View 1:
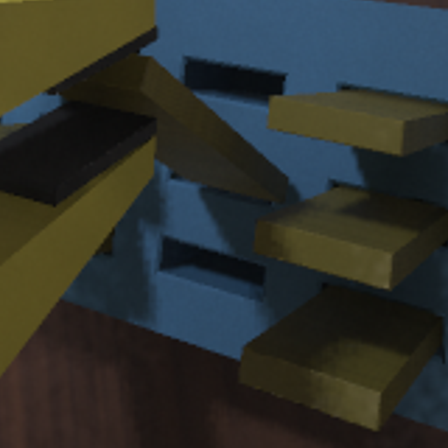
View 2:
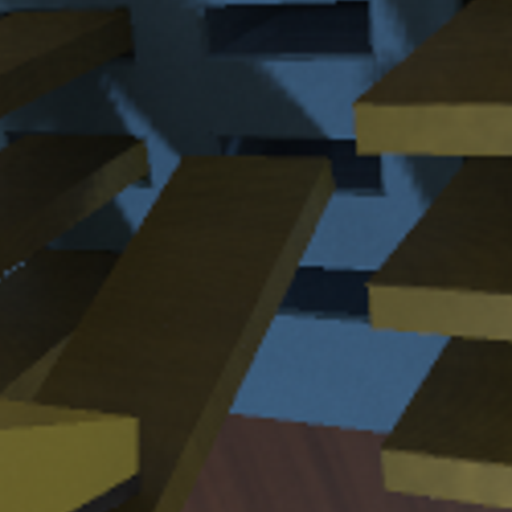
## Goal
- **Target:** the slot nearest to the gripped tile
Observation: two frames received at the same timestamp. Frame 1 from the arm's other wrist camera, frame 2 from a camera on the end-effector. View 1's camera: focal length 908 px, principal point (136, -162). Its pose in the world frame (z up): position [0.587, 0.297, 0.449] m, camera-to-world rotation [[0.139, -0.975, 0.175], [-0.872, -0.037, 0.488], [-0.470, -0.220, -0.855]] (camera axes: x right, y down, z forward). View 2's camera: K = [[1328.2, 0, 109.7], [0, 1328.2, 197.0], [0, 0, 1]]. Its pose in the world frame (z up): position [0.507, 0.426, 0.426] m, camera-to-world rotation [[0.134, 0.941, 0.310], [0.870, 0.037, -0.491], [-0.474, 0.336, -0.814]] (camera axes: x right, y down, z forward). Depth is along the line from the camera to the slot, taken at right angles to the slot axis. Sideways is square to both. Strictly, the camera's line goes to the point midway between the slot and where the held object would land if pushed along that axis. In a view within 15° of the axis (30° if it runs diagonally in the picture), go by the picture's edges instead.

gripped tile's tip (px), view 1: (238, 179)
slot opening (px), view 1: (220, 174)
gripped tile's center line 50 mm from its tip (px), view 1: (129, 97)
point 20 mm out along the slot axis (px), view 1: (174, 186)
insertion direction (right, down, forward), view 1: [0.47, 0.22, 0.85]
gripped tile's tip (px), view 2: (258, 170)
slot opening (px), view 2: (296, 164)
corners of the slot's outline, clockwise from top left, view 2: (217, 139), (377, 141), (380, 191), (222, 185)
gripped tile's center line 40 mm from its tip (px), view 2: (129, 404)
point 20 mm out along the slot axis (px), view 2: (232, 221)
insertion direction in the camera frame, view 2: [0.47, -0.34, 0.81]
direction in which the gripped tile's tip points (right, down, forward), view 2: [0.41, -0.62, 0.67]
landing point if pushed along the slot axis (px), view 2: (264, 165)
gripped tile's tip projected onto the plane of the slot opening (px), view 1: (241, 178)

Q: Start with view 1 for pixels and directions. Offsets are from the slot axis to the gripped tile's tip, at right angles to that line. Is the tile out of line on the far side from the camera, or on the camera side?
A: On the camera side, 4.1 mm.

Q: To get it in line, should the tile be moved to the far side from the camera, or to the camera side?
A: To the far side from the camera, 4.1 mm.

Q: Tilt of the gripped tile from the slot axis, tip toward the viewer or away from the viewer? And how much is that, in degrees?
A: away, 8 degrees

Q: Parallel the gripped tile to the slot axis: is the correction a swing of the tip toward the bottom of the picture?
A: no

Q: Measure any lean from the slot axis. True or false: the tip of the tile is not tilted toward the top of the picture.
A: True

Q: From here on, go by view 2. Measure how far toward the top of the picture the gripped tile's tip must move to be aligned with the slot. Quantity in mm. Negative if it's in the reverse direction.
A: +0.9
